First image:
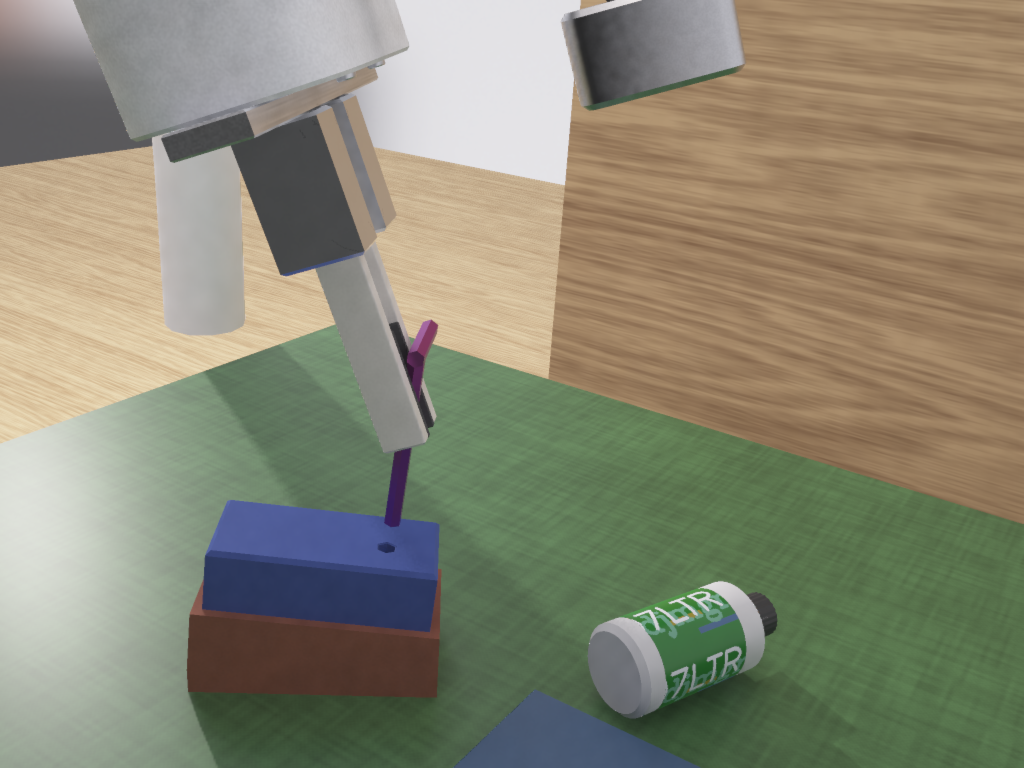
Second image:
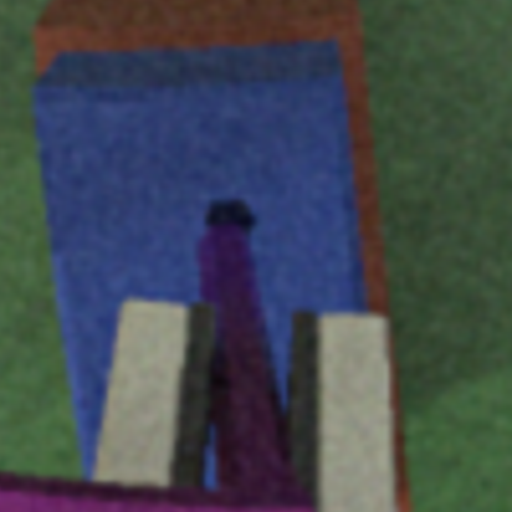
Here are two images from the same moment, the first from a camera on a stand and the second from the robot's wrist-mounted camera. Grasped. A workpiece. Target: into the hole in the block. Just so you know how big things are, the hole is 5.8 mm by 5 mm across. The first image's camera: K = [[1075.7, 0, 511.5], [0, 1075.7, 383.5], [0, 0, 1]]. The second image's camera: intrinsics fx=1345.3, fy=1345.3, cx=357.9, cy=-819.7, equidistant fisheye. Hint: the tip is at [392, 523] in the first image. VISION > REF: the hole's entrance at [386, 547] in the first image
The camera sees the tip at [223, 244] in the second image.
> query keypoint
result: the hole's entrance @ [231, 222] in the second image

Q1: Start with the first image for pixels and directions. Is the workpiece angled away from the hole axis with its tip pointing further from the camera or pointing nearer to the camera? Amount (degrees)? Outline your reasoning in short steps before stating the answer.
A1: Tip at [392, 523]
50 mm back along its center line: [413, 378]
If it were straight, that would be at [411, 371]
The difference has a component of 5.7 px nearer to the camera
At about 1.33 px/mm, that's 5.7 / 1.33 = 4.3 mm
Its tail end leans asin(4.3 / 50) = 5° that way, so its tip points further from the camera
=> 5° further

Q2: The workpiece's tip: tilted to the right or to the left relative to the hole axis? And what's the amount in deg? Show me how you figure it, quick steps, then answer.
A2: Tip at [392, 523]
50 mm back along its center line: [413, 378]
If it were straight, that would be at [411, 371]
The difference has a component of 3.0 px to the right
At about 3.53 px/mm, that's 3.0 / 3.53 = 0.8 mm
Its tail end leans asin(0.8 / 50) = 1° that way, so its tip points to the left
=> 1° left

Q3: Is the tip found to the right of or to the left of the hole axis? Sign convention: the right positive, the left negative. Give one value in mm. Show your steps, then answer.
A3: Tip at [392, 523], hole at [386, 547]
Gap along the axis ≈ 8.5 mm
Pushed straight in, it lands at [389, 547]
Its miss has a component of 2.4 px to the right
Scale that way ≈ 3.28 px/mm
Offset = 2.4 / 3.28 = 0.7 mm
=> 0.7

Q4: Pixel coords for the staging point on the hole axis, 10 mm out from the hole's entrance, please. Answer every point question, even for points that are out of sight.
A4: [390, 519]

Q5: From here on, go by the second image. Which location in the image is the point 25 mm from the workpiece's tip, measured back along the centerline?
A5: [236, 338]

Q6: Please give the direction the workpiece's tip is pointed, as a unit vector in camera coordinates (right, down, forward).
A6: [-0.13, 0.42, 0.90]

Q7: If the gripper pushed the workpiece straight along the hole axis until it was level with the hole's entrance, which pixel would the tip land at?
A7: [227, 216]
